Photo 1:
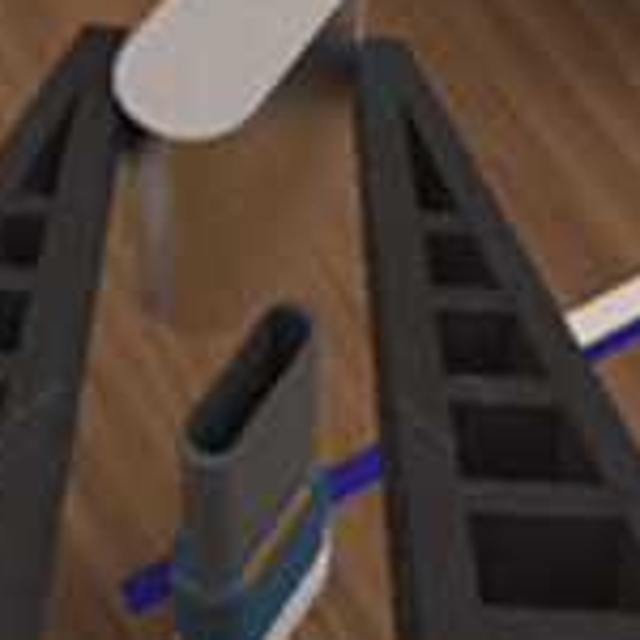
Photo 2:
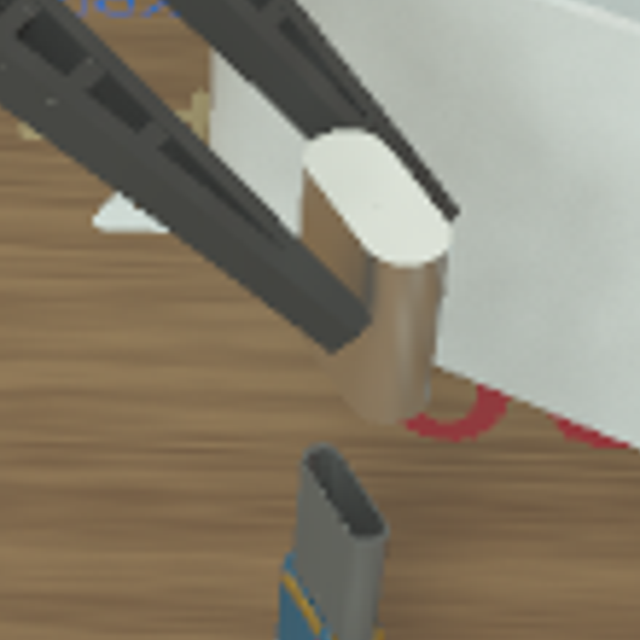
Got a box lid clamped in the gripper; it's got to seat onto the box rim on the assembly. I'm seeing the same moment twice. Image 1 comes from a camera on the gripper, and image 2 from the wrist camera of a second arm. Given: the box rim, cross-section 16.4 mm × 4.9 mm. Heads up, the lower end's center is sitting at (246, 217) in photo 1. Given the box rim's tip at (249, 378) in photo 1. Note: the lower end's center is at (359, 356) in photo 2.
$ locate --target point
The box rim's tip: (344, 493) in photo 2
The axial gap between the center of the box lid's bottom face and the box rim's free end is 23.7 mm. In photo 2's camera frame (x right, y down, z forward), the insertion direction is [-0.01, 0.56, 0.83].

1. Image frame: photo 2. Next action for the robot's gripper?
It's lined up and straight, so guide it straight on.
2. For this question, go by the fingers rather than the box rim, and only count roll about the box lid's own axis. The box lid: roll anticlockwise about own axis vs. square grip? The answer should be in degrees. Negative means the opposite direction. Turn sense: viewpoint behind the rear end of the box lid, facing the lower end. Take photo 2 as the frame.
-32
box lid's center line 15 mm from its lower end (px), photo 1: (245, 95)
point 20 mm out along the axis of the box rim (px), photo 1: (247, 244)
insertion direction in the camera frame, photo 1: [0.02, 0.69, 0.72]
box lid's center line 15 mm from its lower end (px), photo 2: (369, 259)
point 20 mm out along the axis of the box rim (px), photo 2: (357, 379)
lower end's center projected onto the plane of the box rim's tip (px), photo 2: (344, 493)
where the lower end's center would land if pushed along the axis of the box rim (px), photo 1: (249, 378)
